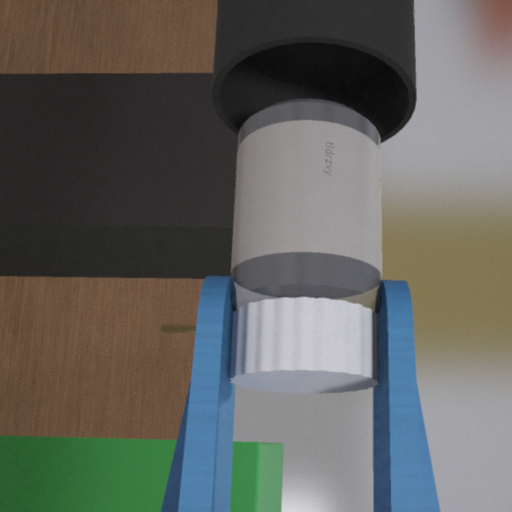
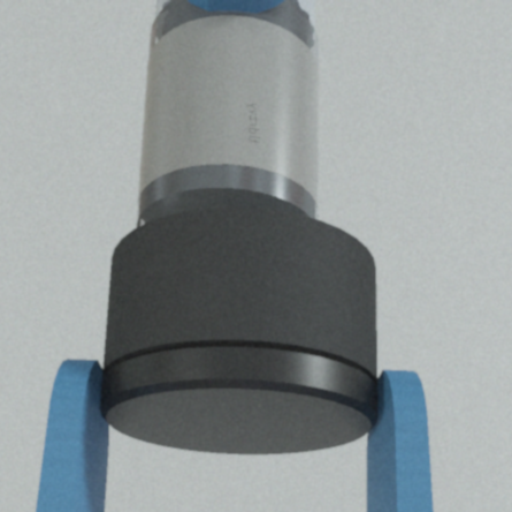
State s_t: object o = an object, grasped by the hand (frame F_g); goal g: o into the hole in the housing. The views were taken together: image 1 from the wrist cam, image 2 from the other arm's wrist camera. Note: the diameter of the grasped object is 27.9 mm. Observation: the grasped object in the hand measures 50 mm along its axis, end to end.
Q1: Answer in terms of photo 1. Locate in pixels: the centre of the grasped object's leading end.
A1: [309, 134]
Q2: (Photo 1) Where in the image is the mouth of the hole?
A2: [314, 105]
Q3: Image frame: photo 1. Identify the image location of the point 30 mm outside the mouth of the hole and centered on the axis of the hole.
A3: [311, 249]
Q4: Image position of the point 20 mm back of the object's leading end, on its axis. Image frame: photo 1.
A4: [307, 227]
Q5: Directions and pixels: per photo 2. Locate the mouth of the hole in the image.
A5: [243, 272]
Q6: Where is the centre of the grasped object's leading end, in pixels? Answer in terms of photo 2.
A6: [226, 246]
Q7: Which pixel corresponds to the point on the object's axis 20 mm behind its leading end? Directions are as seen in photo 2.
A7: [231, 132]
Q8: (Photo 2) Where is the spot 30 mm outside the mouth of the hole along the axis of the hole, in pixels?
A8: [249, 100]
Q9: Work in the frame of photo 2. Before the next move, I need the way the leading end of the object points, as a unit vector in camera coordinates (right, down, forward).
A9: [-0.03, 0.97, -0.26]
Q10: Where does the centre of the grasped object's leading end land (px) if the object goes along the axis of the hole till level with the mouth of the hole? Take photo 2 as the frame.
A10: [225, 274]
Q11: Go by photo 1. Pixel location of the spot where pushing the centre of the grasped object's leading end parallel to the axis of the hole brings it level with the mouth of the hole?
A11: [310, 113]
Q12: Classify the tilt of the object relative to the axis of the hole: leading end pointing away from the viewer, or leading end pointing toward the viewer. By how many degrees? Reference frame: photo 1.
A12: 0 degrees
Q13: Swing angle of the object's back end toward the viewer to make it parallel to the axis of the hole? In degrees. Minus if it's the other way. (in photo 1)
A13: 0
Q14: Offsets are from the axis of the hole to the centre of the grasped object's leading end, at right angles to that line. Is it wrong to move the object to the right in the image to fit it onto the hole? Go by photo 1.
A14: No
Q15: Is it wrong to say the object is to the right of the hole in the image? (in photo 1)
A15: Yes
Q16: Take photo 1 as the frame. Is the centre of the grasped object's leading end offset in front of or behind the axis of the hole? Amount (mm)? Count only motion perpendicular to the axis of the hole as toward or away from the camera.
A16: Behind, 2.8 mm
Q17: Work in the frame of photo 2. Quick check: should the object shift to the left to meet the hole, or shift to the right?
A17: It should shift to the right.
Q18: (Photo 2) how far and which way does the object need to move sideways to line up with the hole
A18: 2.8 mm right
